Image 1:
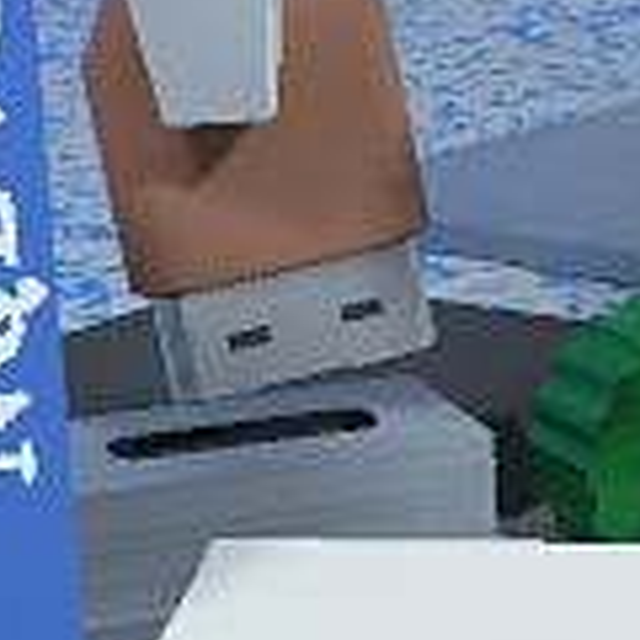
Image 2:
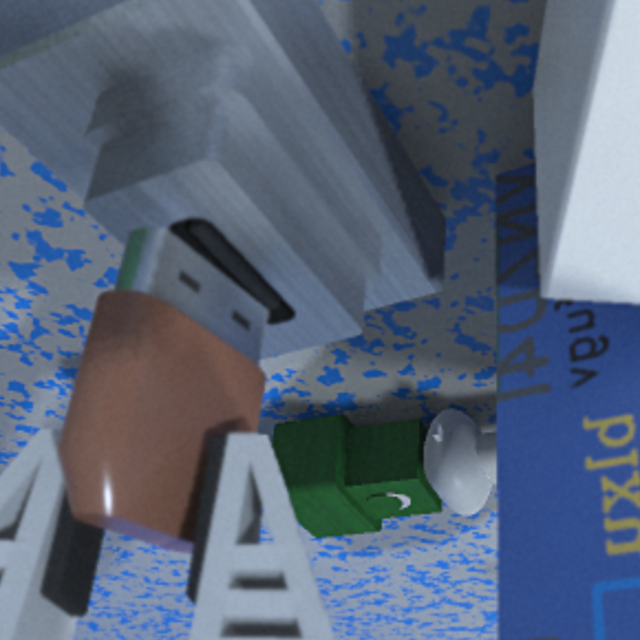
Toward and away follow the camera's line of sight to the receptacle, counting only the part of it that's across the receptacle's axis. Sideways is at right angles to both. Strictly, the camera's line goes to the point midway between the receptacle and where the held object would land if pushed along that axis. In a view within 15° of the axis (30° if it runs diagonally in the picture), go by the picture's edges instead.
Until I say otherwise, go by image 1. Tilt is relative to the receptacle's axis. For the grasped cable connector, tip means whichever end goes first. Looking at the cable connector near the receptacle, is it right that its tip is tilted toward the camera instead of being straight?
Yes

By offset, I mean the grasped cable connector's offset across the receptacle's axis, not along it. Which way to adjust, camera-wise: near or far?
Near.

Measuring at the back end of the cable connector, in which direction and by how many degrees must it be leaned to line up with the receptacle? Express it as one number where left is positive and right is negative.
-8°

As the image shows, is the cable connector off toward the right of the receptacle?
Yes
